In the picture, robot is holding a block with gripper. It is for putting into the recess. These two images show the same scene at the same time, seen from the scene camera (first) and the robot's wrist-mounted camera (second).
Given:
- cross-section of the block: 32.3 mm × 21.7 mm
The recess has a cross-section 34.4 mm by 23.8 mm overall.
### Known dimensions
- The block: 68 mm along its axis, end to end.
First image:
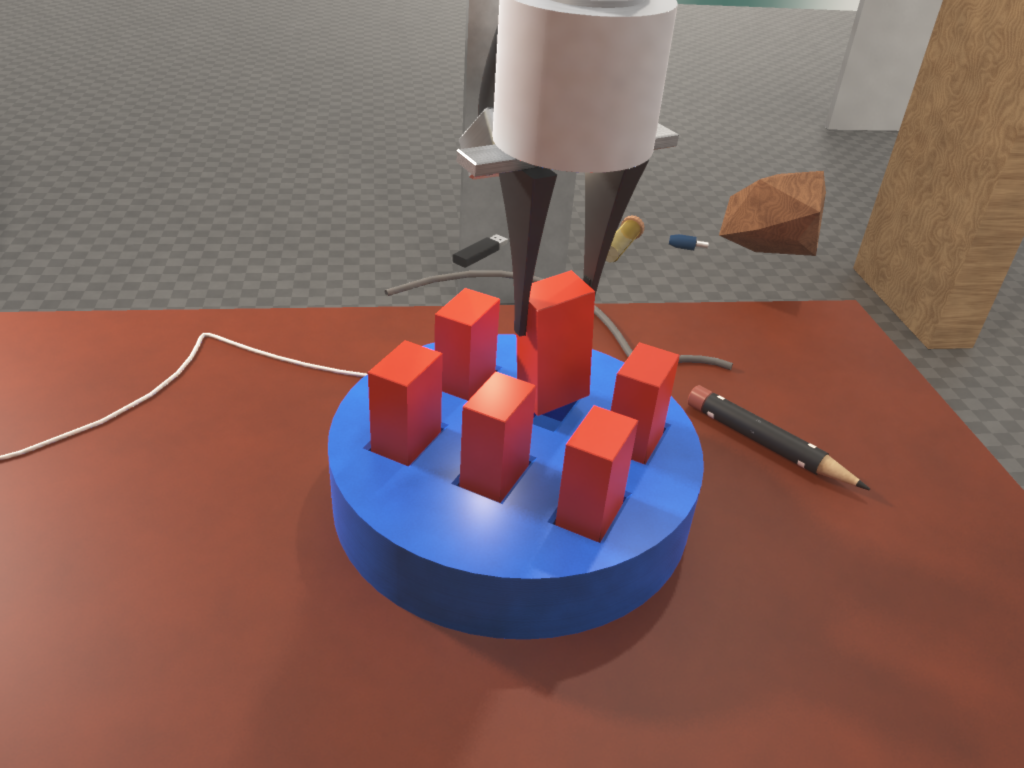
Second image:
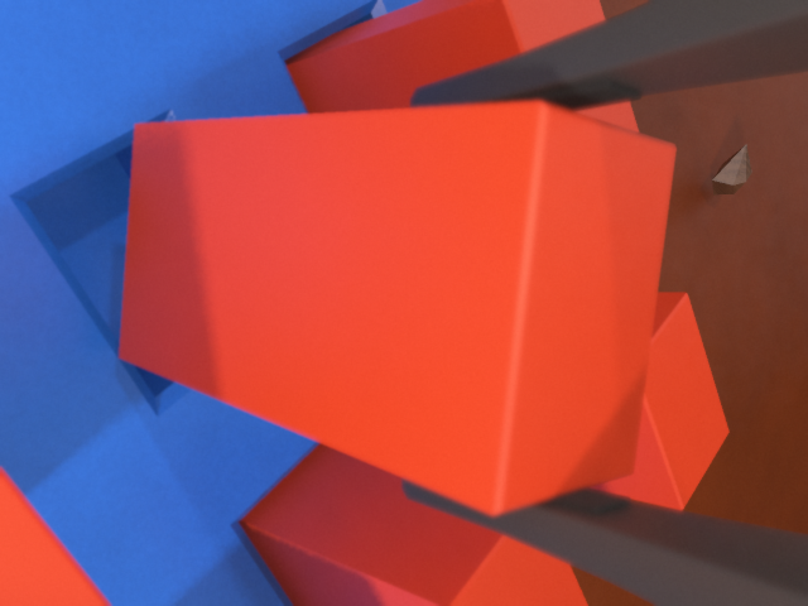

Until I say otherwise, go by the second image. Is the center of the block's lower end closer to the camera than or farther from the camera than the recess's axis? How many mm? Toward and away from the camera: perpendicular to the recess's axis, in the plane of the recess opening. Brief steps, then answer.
The second image: tip at (195, 246), recess at (164, 262)
The first image: tip at (553, 394), recess at (547, 405)
Let g be the gap along the axis, d the offset away from the second image's camera, and s the offset downward in the second image
s ≈ -2.2 mm
In the second image it looks 4.5 mm out along the axis: 0.44 g + 0.9 d + 0.02 s = 4.5
In the first image it looks 6.0 mm out along the axis: 0.8 g - 0.46 d - 0.39 s = 6.0
Solving: g = 7.3 mm, d = 1.5 mm
Answer: 1.5 mm farther

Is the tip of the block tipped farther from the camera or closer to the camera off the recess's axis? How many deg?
1° closer

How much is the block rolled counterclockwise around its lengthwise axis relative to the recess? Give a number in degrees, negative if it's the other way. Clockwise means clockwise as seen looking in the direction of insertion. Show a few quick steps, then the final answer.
Across its tip, its midline runs from (187, 351) to (203, 139)
Matched to the recess, that would run from (240, 332) to (145, 149)
So it's rolled about 34° clockwise
Answer: -34

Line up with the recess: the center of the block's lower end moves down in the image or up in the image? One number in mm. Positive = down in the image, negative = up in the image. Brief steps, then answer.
Tip at (195, 246), recess at (164, 262)
Gap along the axis ≈ 7.3 mm
Pushed straight in, it lands at (172, 247)
Its miss has a component of 14.5 px up in the image
Scale that way ≈ 6.51 px/mm
Offset = 14.5 / 6.51 = 2.2 mm
Answer: 2.2

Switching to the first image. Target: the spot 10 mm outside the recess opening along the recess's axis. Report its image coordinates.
(548, 390)

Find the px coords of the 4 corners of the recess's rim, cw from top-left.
(540, 382), (579, 395), (554, 429), (513, 414)

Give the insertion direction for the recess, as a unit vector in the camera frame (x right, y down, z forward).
[-0.06, 0.81, 0.59]

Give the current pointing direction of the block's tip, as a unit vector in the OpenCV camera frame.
[0.02, 0.76, 0.65]

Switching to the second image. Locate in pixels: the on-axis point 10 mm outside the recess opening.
(195, 261)

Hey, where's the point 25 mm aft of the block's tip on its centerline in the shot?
(297, 263)

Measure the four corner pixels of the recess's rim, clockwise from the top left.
(30, 201), (167, 126), (270, 311), (161, 398)

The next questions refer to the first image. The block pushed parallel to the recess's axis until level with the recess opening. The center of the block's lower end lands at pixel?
(552, 405)

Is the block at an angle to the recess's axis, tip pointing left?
no

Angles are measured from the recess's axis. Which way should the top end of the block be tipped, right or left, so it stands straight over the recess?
It should be tipped right.
